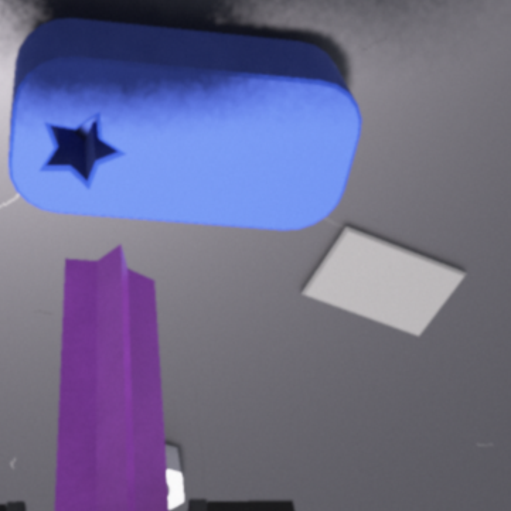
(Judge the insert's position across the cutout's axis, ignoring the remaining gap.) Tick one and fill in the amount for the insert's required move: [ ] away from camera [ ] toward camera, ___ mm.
Away from camera, 8.3 mm
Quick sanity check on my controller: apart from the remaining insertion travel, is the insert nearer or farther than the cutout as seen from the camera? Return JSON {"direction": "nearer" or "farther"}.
{"direction": "nearer"}
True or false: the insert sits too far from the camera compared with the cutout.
False
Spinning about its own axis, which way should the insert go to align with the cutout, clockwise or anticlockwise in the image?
It should go clockwise.
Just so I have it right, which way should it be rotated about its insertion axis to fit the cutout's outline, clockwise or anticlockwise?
Clockwise
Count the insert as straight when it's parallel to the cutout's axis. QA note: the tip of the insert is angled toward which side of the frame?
Right
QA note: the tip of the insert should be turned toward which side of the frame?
Left
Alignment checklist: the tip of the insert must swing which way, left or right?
left
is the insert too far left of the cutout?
no
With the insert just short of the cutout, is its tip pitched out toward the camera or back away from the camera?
Out toward the camera
